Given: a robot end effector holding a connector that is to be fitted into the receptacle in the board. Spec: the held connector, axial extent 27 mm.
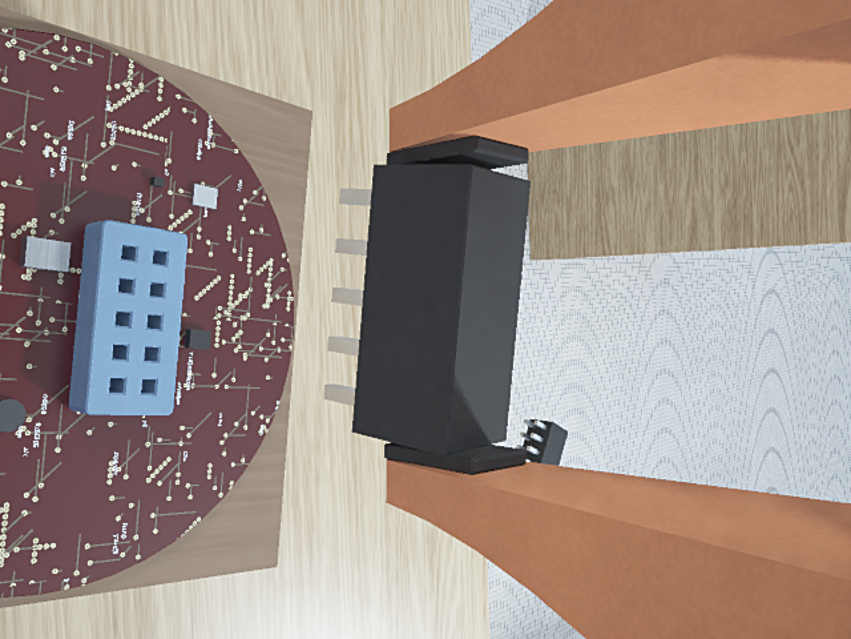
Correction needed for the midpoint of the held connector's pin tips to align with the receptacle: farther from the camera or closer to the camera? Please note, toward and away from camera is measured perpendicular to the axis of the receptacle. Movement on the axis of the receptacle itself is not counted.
farther
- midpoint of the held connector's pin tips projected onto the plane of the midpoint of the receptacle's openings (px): [130, 300]
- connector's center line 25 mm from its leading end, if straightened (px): [462, 292]

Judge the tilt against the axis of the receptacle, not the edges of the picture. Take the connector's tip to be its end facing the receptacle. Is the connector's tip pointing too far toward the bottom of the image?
No

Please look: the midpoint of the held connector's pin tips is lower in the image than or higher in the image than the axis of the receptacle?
higher

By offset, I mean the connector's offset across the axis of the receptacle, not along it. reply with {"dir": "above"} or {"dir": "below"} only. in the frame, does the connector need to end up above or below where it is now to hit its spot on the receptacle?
{"dir": "below"}
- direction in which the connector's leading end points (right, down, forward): [-0.80, -0.11, 0.59]
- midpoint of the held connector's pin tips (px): [352, 295]
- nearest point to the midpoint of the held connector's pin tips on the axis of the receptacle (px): [362, 323]
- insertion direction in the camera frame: [-0.70, -0.01, 0.71]

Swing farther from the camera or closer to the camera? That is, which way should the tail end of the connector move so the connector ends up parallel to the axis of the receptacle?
closer

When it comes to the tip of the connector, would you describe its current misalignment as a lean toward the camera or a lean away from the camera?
Toward

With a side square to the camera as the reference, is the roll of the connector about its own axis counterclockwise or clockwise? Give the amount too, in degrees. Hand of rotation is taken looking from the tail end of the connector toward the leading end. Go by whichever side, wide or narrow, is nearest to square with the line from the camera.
counterclockwise, 4°
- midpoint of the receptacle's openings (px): [139, 320]

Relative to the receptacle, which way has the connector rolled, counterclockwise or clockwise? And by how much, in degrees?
counterclockwise, 5°
